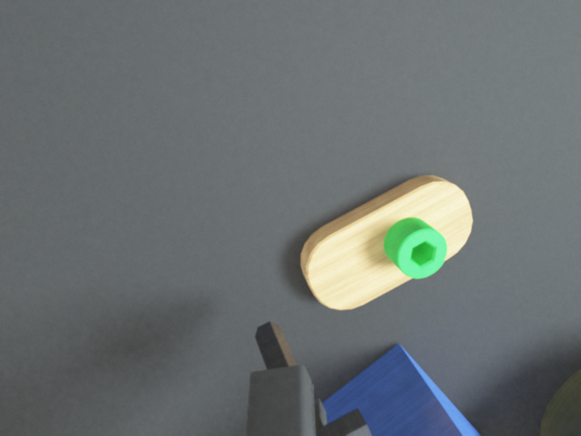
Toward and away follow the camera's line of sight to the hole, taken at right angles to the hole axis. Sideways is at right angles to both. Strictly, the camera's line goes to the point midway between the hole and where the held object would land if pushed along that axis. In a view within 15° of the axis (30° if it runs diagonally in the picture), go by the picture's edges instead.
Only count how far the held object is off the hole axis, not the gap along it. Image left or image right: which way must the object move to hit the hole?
Image right

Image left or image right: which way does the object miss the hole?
Image left

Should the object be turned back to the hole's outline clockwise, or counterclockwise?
counterclockwise

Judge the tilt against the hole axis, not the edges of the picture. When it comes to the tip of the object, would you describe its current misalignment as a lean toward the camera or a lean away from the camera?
Toward
